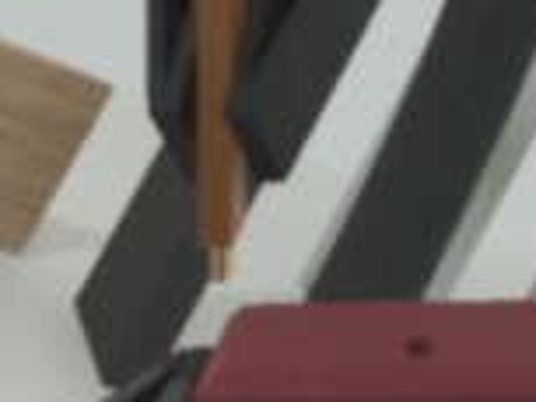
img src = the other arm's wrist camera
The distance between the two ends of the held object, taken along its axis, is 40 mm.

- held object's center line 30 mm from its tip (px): [223, 25]
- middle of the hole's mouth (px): [420, 347]
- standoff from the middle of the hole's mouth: 0.0 cm

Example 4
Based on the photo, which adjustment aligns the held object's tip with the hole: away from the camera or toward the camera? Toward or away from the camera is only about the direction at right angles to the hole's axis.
toward

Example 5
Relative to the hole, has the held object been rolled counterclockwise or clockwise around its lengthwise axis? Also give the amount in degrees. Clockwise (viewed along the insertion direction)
Unclear from this view: somewhere between 26.0° clockwise and 15.0° counterclockwise. I'd look again from closer, or from another side.
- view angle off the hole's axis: 67.6°

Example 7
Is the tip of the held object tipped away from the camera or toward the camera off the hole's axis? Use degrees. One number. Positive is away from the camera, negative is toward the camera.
+0.3

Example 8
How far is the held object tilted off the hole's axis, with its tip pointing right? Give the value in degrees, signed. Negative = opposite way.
-0.4

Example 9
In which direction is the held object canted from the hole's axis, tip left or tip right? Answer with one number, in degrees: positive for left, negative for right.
+0.4

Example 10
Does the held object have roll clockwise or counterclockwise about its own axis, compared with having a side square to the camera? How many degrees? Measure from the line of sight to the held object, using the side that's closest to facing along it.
Unclear from this view: somewhere between 18.0° clockwise and 22.0° counterclockwise. A closer look or another angle would help.

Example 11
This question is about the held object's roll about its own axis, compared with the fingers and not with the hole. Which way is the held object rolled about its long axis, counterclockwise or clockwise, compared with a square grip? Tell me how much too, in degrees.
Can't tell exactly from this view: somewhere between 23.0° clockwise and 18.0° counterclockwise. A closer look or another angle would help.
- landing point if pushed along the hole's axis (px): [222, 278]

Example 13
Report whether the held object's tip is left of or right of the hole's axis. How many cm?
left, 2.1 cm

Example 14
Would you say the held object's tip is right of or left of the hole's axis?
left
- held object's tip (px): [222, 276]
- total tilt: 0.5°
